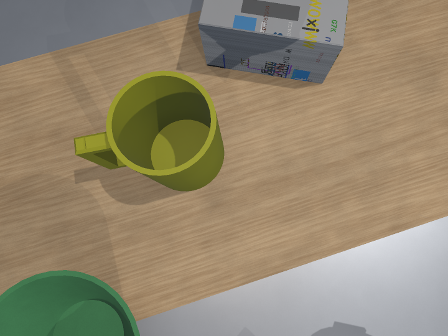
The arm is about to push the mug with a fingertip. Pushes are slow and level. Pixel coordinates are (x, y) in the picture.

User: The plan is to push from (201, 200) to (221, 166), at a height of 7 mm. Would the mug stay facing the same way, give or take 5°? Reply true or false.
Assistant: false
